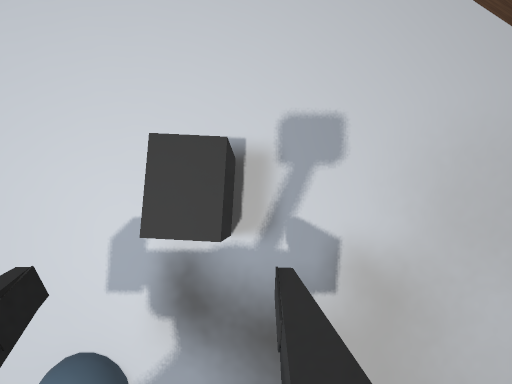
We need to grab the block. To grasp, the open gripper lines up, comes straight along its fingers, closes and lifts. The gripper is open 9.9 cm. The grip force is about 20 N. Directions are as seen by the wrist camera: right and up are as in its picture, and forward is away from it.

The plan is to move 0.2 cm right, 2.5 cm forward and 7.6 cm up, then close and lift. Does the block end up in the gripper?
No.
